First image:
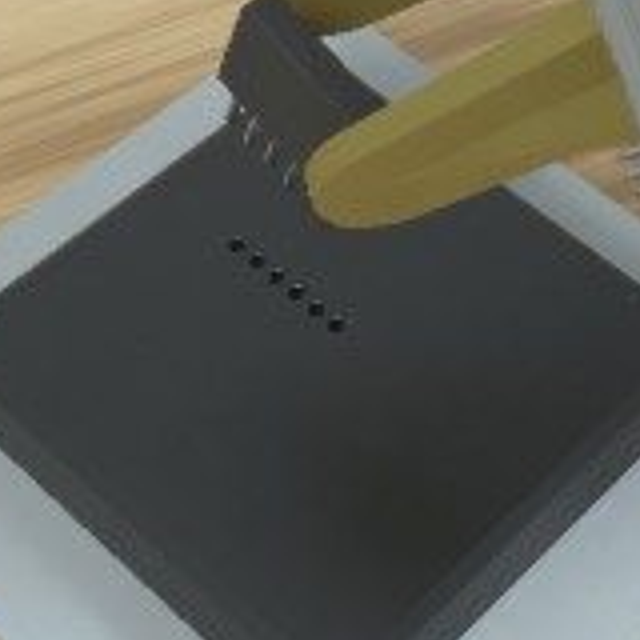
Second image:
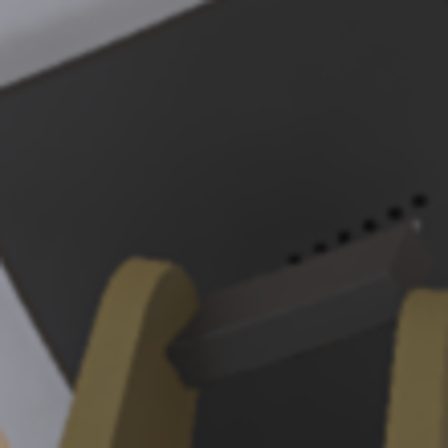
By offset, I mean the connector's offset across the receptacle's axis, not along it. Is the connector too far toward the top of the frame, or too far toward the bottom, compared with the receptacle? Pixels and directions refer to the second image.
Too far toward the top
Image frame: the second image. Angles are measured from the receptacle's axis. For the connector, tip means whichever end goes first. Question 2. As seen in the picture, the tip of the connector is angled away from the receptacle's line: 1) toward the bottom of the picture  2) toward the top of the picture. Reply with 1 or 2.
2
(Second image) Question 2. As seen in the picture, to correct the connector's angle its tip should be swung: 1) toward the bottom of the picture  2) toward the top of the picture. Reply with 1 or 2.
1
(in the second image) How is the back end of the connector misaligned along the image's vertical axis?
Tilted down
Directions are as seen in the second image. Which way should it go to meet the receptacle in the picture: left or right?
Right
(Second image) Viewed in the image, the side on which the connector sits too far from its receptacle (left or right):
Left
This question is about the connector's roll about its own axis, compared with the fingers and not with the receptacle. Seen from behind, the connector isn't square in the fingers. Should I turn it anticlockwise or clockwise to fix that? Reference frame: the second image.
clockwise
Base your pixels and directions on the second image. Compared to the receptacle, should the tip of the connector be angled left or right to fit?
Left.
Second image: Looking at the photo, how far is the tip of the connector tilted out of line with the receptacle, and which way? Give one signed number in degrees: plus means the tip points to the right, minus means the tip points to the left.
12.5°
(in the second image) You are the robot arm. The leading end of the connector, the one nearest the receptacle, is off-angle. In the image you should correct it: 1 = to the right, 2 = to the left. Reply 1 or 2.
2
